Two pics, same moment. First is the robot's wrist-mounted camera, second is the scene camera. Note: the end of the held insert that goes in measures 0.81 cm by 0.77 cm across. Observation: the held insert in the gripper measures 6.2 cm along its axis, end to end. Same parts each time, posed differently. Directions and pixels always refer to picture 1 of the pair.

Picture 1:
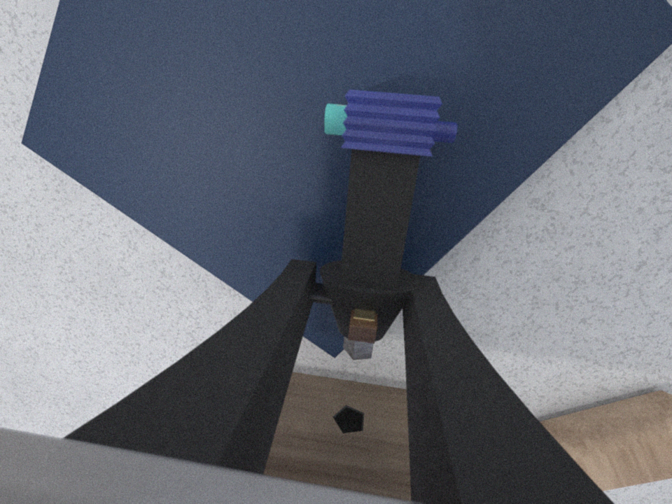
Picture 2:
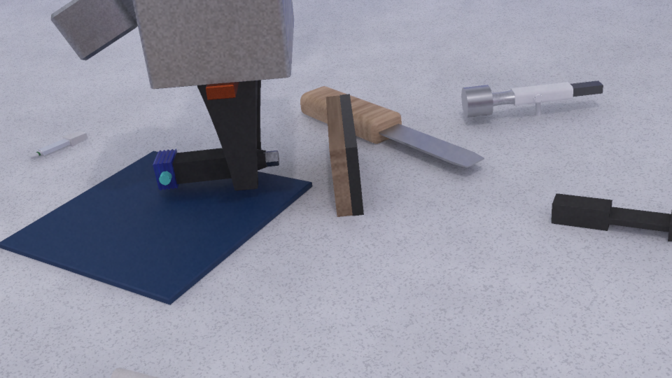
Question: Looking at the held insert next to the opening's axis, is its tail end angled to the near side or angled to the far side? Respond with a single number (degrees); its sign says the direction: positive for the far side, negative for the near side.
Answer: 0
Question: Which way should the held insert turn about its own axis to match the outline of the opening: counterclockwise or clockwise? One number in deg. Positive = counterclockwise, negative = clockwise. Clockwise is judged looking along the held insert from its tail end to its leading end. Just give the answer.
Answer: 0
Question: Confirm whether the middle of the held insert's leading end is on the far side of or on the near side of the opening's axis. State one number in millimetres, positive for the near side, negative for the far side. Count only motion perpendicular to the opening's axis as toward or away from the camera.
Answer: 0.3
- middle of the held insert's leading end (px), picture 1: (358, 350)
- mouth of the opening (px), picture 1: (349, 419)
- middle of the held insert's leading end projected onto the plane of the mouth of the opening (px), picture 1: (349, 420)
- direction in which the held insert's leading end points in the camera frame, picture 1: [-0.07, 0.90, 0.43]

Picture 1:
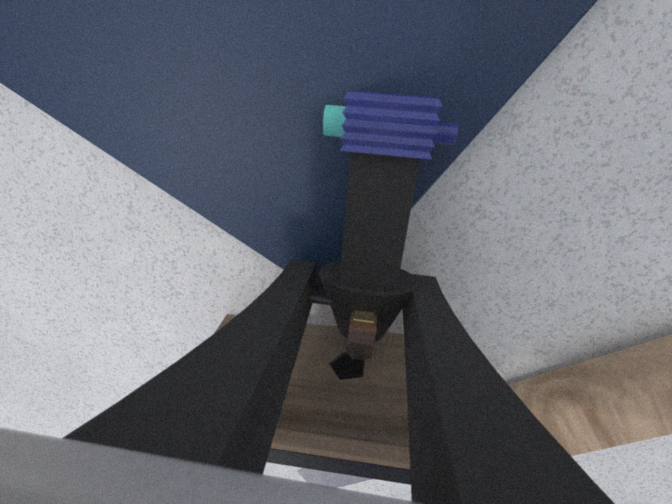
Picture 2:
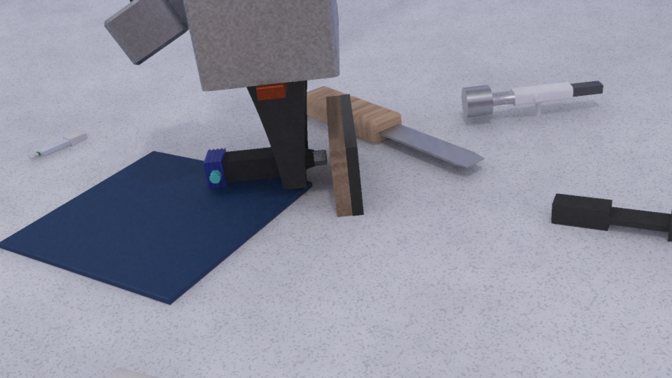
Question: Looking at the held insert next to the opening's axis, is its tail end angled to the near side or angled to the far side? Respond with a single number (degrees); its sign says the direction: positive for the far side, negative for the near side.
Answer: 1
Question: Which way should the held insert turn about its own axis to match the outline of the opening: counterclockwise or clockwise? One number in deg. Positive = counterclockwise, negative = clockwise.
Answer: 0
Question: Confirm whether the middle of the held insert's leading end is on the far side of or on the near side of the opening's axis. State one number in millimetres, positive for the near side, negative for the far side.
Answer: -3.2
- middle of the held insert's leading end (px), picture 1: (358, 350)
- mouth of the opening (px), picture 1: (348, 365)
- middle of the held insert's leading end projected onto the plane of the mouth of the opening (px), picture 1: (357, 357)
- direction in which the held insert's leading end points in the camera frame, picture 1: [-0.07, 0.89, 0.45]

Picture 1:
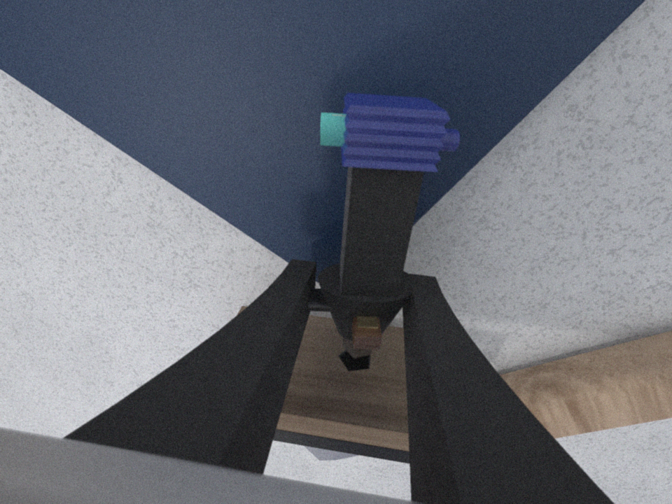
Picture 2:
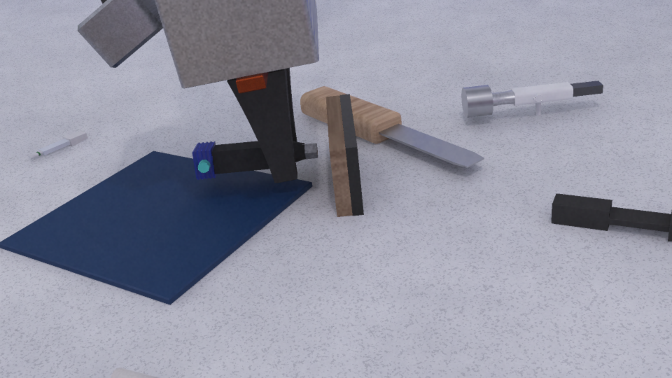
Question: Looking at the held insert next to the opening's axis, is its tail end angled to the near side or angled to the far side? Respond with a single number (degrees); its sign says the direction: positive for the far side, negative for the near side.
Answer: -1
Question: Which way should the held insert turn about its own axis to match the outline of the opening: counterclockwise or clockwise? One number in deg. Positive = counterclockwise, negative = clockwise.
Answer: -8
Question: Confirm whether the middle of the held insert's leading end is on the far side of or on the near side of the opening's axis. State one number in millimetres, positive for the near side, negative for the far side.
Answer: 2.2
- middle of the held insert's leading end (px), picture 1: (357, 347)
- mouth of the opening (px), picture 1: (355, 358)
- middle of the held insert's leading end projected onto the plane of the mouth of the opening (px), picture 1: (355, 364)
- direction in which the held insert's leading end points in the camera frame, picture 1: [-0.06, 0.84, 0.54]

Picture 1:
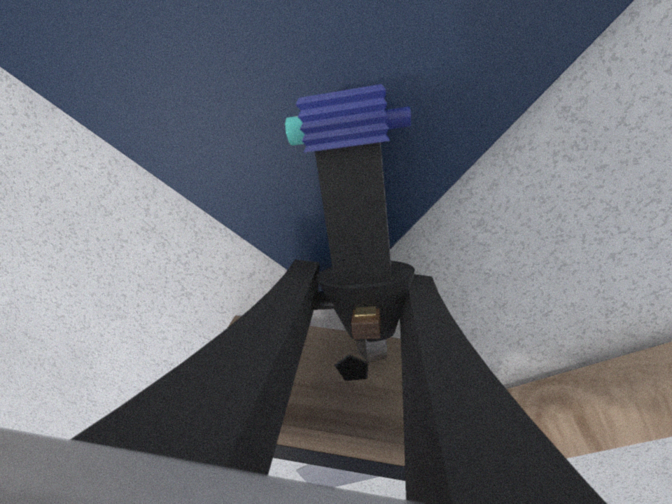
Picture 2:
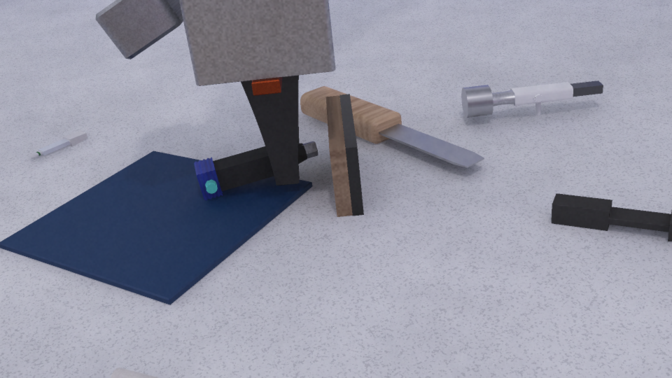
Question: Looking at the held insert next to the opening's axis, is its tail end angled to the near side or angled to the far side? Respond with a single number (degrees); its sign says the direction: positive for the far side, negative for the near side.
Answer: 5
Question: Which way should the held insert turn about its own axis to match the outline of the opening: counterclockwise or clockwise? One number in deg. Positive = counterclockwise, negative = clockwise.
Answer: 0
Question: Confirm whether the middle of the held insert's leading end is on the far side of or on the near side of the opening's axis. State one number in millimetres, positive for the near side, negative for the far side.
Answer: 1.0
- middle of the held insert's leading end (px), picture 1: (373, 352)
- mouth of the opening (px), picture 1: (352, 368)
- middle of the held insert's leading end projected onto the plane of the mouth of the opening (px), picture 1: (370, 374)
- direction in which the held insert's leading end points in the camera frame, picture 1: [0.14, 0.93, 0.34]
